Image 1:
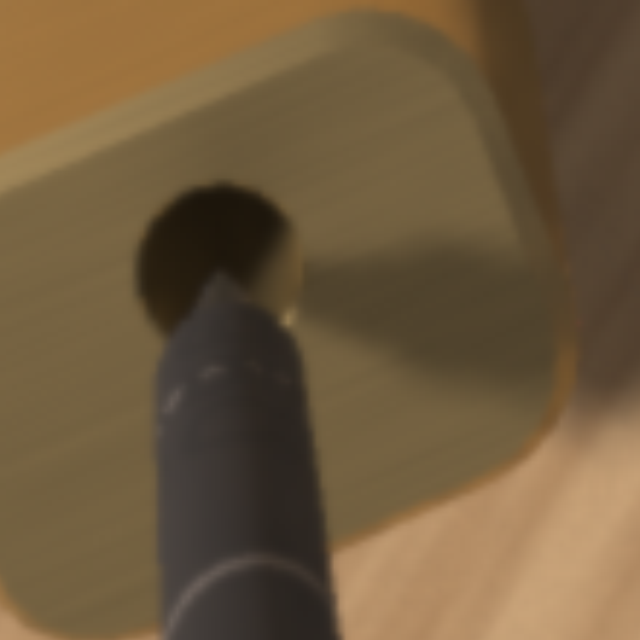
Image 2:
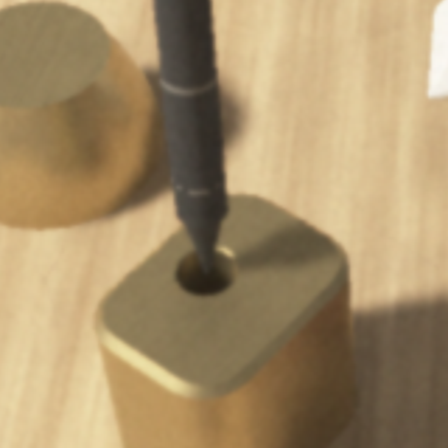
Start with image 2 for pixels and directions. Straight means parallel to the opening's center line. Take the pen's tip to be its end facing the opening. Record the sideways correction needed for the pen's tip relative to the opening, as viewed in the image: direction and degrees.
Right, 2°
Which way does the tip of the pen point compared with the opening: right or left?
Left
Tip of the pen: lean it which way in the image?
Right
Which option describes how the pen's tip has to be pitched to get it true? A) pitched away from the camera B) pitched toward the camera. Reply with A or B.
A
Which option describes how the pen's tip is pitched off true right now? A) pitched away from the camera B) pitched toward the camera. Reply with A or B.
B
